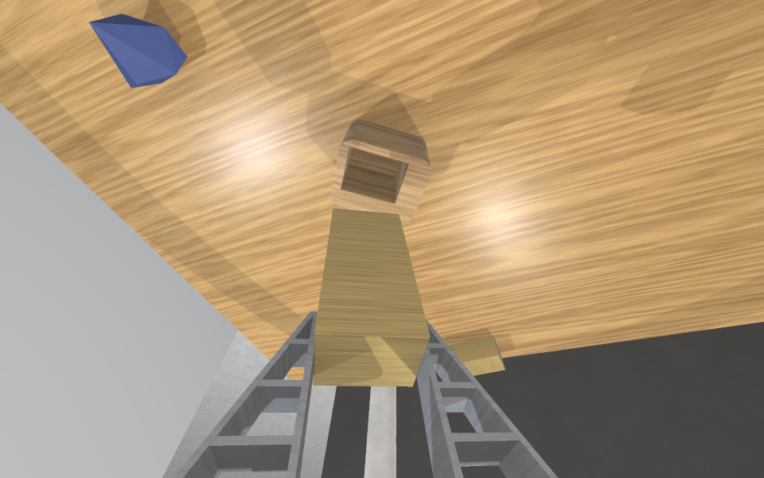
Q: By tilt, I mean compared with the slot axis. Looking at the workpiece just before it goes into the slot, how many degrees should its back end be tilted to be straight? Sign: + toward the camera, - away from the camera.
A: -5.2°
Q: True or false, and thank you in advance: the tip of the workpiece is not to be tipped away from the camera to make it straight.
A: True
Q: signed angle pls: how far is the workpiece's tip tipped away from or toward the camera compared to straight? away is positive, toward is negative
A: +5.2°
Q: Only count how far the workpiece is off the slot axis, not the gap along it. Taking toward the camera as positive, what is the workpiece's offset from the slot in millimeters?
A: -12.6 mm
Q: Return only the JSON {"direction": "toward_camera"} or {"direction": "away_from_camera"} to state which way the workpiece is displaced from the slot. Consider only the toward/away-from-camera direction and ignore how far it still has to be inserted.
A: {"direction": "away_from_camera"}
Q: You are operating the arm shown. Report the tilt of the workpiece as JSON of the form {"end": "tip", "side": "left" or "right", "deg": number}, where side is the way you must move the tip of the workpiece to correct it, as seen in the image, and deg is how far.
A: {"end": "tip", "side": "right", "deg": 6.1}
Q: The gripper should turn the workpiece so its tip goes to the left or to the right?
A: So the tip goes to the right.
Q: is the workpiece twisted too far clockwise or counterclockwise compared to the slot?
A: counterclockwise
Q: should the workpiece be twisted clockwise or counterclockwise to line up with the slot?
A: clockwise
